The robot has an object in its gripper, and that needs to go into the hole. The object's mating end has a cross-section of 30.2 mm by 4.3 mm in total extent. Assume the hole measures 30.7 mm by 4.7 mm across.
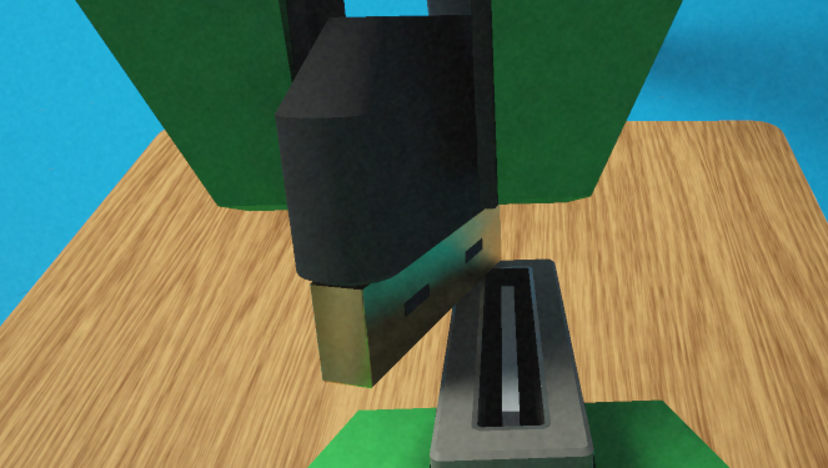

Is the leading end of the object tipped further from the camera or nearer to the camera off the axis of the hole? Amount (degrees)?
nearer, 1.3 degrees

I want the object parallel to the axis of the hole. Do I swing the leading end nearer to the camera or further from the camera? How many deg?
further, 1.3 degrees

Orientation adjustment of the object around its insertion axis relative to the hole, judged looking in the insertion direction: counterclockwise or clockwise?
counterclockwise

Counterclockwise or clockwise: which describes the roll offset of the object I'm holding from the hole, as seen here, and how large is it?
Clockwise, 18.6°.

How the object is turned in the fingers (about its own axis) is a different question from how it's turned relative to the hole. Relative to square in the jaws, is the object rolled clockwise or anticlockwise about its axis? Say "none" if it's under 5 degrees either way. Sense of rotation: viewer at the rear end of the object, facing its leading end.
clockwise

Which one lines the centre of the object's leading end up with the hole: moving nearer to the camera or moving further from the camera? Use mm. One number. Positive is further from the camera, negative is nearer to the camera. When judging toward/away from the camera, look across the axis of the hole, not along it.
-4

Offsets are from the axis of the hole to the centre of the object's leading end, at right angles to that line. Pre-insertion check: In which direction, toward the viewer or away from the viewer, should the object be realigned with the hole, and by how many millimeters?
Toward the viewer, 4 mm

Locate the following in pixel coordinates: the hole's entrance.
x=508, y=329

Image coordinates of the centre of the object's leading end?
x=429, y=309

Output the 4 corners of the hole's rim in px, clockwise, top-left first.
x=485, y=269, x=528, y=267, x=545, y=425, x=477, y=428

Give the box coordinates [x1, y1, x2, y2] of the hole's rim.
[477, 267, 545, 428]

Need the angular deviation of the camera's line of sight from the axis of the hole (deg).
64.1 degrees

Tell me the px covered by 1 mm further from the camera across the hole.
4.9

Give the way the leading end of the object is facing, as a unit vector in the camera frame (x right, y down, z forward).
[0.02, 0.94, 0.34]

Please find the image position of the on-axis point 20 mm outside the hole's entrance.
x=501, y=102

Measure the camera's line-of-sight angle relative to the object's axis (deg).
67.3 degrees

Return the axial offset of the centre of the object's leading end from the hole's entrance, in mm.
0 mm

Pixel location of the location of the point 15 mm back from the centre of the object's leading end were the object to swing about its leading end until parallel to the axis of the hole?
x=418, y=151

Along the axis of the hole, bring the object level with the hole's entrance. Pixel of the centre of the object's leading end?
x=430, y=314

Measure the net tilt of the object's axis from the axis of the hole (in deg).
1.3 degrees
